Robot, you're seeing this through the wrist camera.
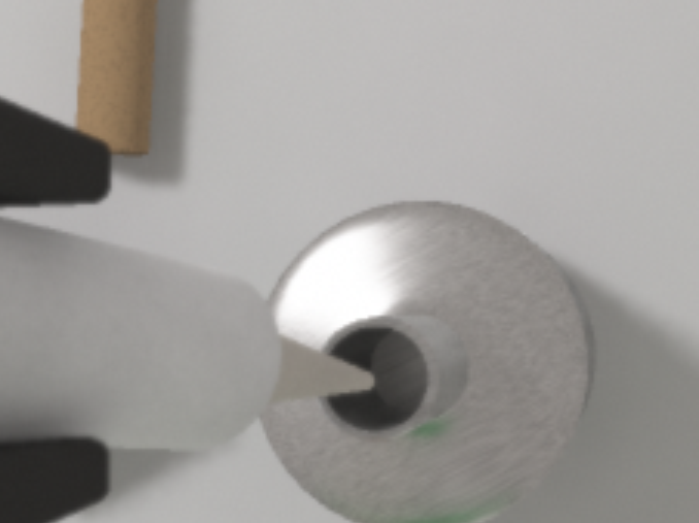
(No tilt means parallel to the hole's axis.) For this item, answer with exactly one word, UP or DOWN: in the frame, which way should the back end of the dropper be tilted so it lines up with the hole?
DOWN
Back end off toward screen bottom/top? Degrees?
Toward screen top, 5.5°
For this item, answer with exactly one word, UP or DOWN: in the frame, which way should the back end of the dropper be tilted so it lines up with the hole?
DOWN
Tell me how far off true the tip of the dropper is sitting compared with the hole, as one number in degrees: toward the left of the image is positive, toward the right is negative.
-15.2°
